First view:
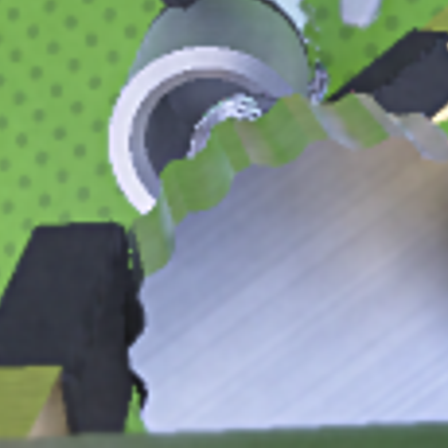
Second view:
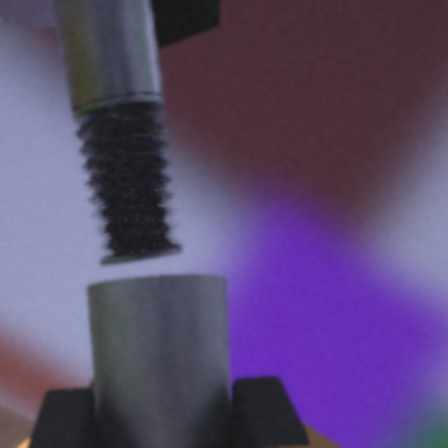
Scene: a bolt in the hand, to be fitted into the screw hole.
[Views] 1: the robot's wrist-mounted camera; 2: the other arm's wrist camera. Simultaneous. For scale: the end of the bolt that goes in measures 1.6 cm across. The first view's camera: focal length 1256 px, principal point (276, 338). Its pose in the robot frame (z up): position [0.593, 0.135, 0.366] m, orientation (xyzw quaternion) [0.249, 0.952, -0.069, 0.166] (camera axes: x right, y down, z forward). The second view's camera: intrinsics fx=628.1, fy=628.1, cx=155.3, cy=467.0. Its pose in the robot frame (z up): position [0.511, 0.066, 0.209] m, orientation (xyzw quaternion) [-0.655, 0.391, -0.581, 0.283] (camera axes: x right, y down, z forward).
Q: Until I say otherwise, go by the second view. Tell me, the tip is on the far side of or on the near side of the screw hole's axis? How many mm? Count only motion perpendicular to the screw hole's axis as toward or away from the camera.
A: 4.8 mm to the near side
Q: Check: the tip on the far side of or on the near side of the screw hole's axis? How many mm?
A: 4.8 mm to the near side
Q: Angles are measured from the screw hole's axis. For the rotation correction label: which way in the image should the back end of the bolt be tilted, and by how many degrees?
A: Right, 5°
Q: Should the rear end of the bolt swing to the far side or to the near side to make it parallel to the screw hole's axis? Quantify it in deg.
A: 10° to the far side
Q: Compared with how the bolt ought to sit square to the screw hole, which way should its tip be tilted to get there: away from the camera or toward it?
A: Toward it
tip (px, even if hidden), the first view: (249, 151)
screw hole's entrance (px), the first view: (209, 147)
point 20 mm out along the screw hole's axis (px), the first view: (198, 205)
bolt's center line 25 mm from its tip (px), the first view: (285, 223)
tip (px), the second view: (141, 259)
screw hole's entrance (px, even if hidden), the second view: (156, 283)
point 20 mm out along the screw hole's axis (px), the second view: (149, 170)
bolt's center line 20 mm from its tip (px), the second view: (122, 135)
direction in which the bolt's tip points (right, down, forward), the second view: [0.15, 0.93, 0.35]
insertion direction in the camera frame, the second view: [0.06, 0.98, 0.18]
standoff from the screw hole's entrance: 3.9 mm
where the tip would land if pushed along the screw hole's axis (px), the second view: (143, 281)
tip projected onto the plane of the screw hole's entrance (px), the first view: (250, 141)
